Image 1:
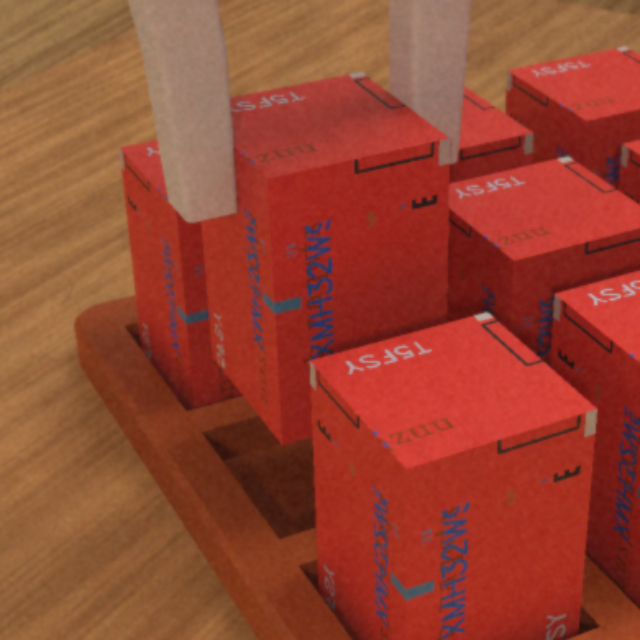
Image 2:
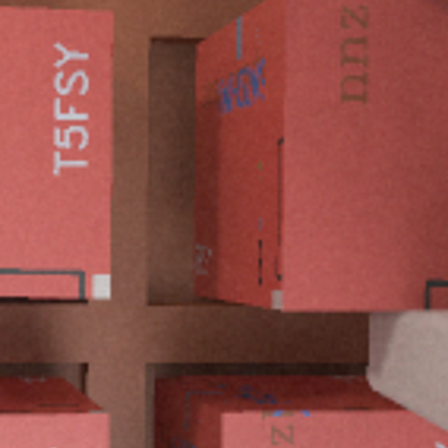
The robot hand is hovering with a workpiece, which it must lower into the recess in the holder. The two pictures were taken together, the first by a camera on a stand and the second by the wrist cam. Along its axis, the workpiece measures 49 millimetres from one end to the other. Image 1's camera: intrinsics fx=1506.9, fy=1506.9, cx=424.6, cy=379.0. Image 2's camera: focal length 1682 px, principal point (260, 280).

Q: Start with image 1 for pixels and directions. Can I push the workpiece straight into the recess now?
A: Yes. It's lined up and straight, so guide it straight in.
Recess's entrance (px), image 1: (329, 455)
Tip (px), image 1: (326, 376)
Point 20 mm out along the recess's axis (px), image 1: (326, 364)
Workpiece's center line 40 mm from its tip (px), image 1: (319, 173)
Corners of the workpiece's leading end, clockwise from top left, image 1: (212, 357), (365, 315), (445, 396), (282, 445)
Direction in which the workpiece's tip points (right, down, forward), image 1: [-0.01, 0.84, 0.55]
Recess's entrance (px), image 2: (278, 173)
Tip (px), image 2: (316, 172)
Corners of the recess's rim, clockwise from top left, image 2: (149, 35), (407, 46), (403, 306), (146, 305)
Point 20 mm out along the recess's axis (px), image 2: (314, 168)
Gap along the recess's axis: 16.7 mm
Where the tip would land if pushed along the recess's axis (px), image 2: (285, 177)
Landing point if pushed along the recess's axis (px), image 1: (329, 451)
